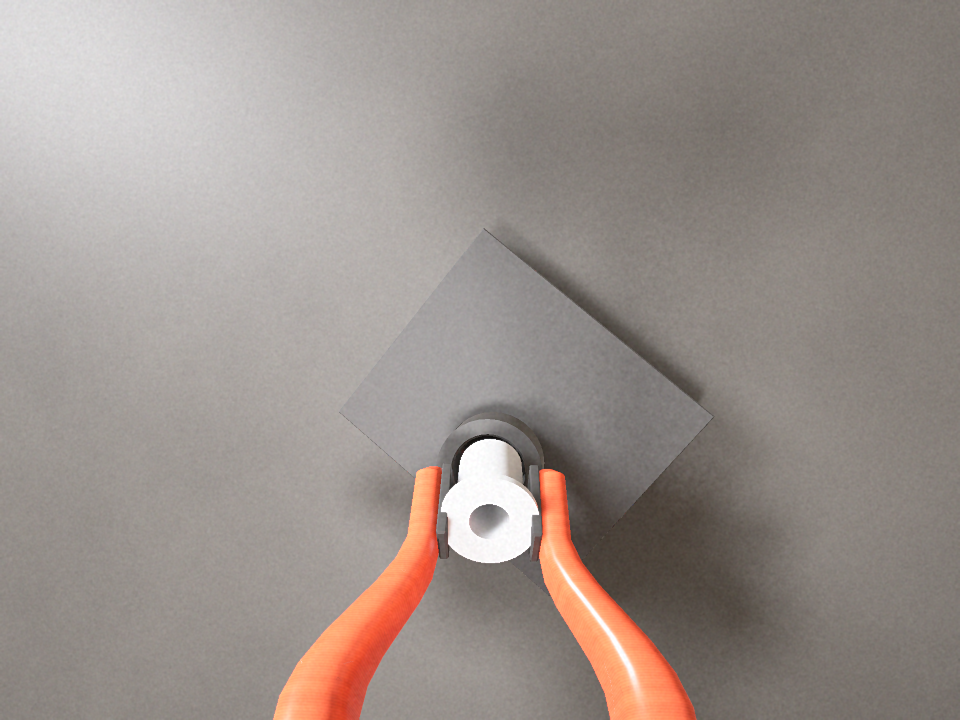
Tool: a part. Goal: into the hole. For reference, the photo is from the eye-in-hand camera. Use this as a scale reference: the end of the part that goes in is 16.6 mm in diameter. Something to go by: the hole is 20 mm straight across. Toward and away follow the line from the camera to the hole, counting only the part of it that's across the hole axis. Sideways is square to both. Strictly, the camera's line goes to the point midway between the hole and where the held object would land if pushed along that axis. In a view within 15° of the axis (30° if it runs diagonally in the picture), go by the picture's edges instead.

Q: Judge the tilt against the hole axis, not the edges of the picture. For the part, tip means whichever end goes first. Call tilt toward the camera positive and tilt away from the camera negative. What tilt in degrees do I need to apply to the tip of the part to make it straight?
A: -10°

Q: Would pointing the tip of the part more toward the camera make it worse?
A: Yes

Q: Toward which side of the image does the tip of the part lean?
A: Left

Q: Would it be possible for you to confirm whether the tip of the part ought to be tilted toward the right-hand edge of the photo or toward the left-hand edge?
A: It ought to be tilted toward the right-hand edge.

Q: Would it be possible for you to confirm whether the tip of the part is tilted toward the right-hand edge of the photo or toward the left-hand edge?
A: It is tilted toward the left-hand edge.

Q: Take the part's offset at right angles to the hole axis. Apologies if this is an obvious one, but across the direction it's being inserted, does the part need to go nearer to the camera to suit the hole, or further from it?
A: further

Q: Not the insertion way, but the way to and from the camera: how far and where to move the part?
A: 2 mm farther from the camera

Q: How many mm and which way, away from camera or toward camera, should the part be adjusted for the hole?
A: 2 mm away from the camera.
